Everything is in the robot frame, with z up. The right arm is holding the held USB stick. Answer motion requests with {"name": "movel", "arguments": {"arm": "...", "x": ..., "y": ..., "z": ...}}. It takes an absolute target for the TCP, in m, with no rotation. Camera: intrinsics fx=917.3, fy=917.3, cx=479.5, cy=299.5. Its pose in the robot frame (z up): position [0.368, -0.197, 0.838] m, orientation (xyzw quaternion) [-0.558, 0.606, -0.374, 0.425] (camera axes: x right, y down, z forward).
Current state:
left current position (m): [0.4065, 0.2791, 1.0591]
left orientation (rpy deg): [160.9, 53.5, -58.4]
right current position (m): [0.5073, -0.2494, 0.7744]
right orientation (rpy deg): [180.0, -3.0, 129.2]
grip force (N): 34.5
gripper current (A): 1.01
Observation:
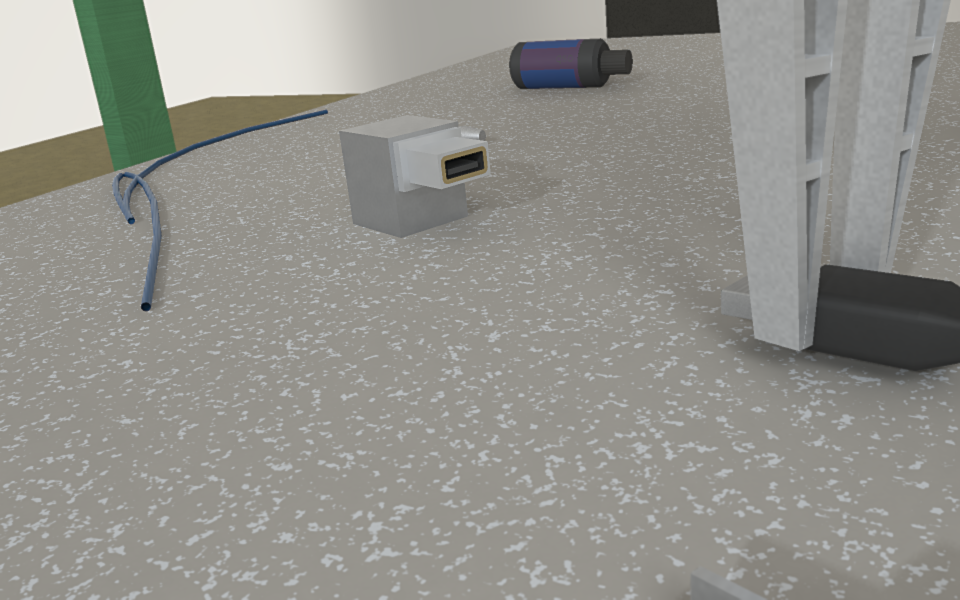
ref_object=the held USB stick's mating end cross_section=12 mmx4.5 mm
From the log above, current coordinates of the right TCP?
[0.5073, -0.2494, 0.7744]

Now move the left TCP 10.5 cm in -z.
{"name": "movel", "arguments": {"arm": "left", "x": 0.4065, "y": 0.2791, "z": 0.9541}}

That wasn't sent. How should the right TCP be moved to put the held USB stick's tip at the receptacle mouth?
{"name": "movel", "arguments": {"arm": "right", "x": 0.5823, "y": -0.2028, "z": 0.7848}}
